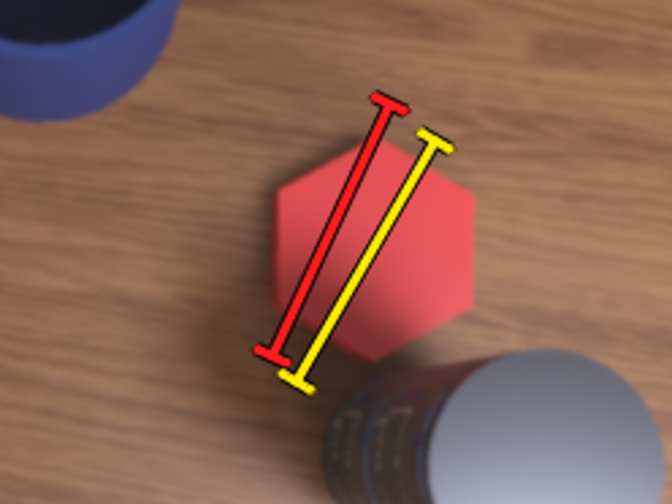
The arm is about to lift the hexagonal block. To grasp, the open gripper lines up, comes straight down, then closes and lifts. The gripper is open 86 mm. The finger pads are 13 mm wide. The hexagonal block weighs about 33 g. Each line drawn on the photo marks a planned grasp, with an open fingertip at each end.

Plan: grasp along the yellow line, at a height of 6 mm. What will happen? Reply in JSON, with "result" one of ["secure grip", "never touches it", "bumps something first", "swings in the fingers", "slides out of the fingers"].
{"result": "secure grip"}
